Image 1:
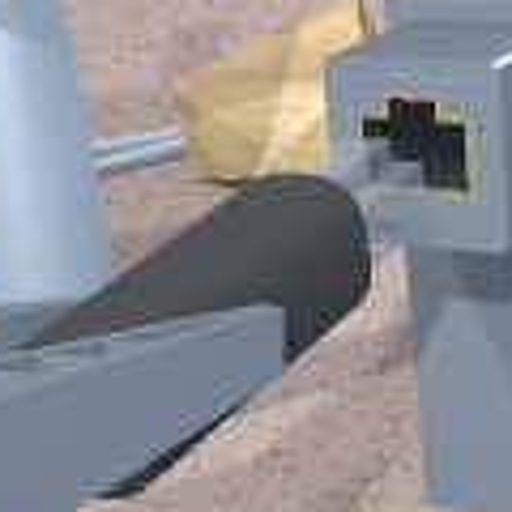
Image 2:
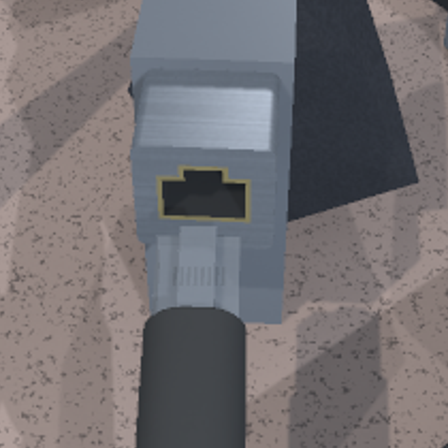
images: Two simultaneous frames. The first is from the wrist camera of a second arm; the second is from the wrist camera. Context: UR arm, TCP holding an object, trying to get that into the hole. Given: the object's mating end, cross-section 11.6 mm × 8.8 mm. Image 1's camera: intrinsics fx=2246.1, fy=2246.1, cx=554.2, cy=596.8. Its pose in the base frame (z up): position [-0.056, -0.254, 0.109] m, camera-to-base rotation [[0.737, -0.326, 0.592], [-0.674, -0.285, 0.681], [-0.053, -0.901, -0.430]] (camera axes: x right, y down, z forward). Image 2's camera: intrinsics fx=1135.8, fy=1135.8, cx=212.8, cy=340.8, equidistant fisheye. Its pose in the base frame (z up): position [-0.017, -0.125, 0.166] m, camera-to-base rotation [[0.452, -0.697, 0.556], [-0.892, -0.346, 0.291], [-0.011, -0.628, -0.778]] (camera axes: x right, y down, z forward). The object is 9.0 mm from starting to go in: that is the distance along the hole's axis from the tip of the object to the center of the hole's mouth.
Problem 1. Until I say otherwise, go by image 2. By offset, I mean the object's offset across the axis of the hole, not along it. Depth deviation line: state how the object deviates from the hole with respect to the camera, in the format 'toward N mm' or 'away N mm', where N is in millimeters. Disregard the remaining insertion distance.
away 1.4 mm

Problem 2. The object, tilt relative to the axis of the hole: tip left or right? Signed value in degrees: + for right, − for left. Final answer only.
-3

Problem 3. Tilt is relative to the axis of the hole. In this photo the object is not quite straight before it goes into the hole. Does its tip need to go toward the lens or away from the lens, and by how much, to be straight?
Away from the lens, 4°
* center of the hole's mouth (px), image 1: (415, 154)
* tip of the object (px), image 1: (375, 189)
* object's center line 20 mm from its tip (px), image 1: (285, 260)
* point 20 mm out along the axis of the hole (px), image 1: (320, 205)
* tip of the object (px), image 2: (199, 249)
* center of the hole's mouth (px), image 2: (204, 199)
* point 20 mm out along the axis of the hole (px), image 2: (192, 301)
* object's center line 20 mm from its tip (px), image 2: (194, 366)
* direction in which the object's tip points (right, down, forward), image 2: [0.02, -0.82, 0.57]
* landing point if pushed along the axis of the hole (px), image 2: (203, 206)
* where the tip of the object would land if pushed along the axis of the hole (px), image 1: (416, 167)

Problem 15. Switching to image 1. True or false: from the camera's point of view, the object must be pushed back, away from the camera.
False

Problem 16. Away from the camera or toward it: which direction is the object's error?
Away from the camera.
